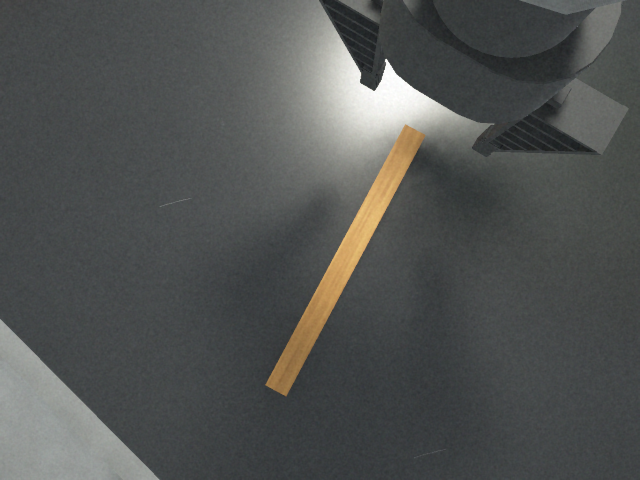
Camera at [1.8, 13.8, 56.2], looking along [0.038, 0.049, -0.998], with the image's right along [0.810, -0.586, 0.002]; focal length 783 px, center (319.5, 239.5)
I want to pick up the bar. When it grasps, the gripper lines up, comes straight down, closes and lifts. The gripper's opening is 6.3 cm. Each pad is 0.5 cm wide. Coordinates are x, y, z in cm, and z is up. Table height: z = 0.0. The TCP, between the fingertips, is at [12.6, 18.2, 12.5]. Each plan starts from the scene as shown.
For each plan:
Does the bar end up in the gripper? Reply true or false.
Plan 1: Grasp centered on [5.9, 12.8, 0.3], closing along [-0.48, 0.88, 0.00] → true
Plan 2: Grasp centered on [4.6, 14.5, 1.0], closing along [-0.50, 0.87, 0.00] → true
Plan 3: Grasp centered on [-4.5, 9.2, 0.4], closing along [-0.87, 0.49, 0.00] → false
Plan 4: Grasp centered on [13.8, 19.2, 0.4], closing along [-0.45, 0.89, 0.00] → true
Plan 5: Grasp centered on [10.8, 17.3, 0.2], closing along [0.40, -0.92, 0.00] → true
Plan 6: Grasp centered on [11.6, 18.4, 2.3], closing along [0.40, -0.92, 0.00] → false
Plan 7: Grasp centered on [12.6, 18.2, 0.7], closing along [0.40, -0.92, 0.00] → true
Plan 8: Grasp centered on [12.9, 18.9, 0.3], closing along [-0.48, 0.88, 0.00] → true
